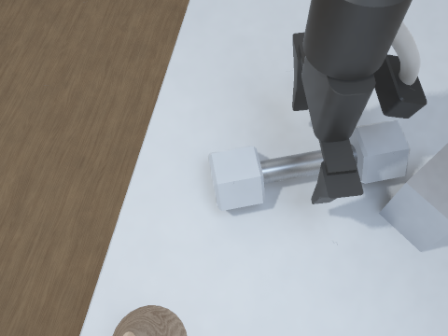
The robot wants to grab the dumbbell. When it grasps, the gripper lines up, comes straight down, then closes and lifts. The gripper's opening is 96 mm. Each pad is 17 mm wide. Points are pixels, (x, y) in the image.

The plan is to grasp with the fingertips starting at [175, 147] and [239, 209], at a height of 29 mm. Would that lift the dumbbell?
No.
